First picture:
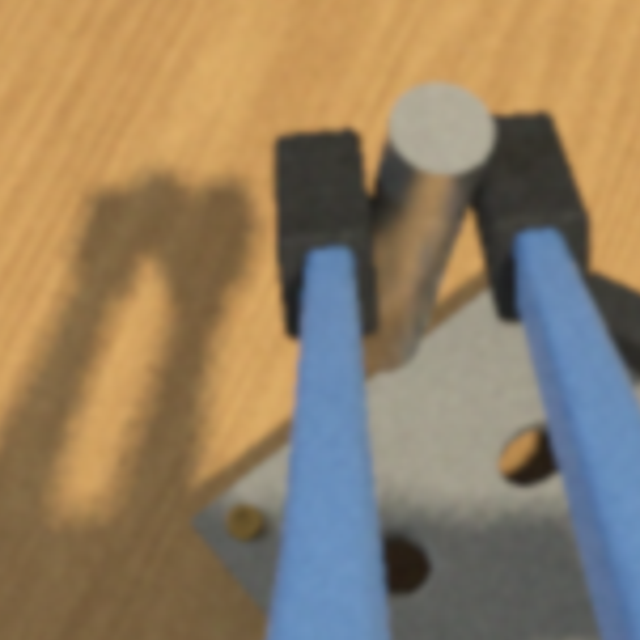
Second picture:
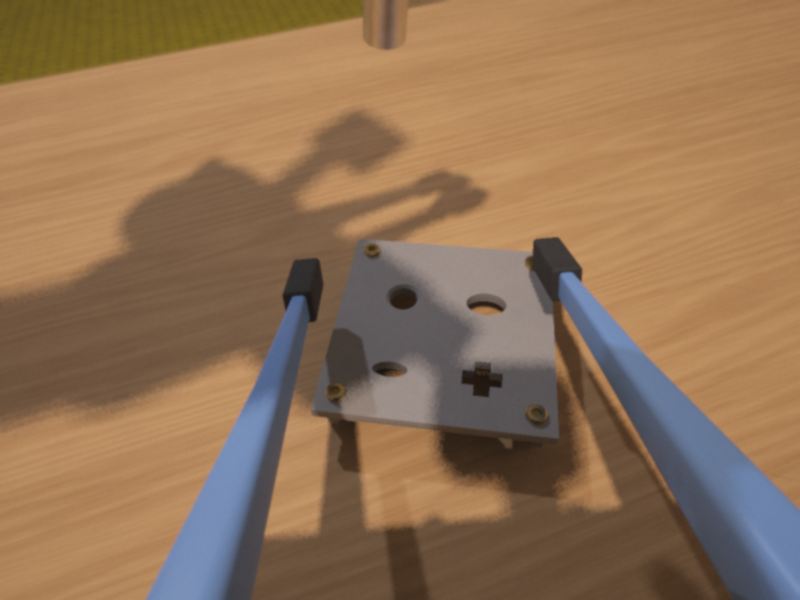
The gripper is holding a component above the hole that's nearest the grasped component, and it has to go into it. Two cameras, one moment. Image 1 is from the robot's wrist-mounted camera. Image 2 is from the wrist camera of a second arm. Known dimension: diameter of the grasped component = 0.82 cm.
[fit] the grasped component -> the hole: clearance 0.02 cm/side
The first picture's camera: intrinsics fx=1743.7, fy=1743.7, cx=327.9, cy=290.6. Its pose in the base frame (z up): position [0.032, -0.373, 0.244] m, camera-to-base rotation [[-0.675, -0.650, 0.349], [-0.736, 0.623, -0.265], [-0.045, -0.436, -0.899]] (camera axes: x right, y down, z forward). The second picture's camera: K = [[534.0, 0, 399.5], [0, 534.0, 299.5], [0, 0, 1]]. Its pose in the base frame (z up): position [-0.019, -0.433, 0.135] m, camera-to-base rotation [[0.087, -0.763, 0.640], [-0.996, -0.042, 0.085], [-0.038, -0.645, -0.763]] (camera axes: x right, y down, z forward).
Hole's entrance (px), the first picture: [400, 563]
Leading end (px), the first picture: [379, 334]
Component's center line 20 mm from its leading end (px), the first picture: [407, 238]
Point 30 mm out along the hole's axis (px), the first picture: [398, 490]
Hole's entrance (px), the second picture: [403, 297]
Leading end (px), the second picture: [384, 37]
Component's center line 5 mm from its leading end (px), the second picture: [385, 11]
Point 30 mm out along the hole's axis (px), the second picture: [399, 221]
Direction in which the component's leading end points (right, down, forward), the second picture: [-0.06, 0.56, 0.83]
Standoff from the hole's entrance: 76 mm
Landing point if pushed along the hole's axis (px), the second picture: [399, 294]
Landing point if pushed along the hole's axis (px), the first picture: [389, 564]
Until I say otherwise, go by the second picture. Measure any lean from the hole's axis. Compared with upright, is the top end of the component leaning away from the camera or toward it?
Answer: toward
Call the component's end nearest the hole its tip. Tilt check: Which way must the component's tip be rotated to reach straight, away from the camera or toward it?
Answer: The tip must be rotated 6° toward the camera.
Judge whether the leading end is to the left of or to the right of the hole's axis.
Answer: Left
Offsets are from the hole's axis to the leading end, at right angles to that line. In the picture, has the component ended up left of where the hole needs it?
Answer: Yes
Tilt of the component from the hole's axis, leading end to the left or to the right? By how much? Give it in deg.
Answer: 5° left
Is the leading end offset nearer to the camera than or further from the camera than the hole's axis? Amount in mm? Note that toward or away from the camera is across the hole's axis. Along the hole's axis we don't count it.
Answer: 1 mm further
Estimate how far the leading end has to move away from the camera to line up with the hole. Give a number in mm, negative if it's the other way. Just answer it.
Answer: -1
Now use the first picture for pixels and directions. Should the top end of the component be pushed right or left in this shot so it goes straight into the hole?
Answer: Left.
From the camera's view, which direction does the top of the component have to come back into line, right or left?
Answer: Left
